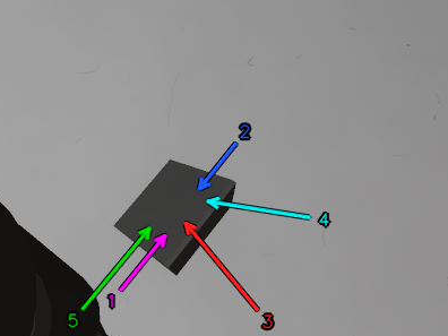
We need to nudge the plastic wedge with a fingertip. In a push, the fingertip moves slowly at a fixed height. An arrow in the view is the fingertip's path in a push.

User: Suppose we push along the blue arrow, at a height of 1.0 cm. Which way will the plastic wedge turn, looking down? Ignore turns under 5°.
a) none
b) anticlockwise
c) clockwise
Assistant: a
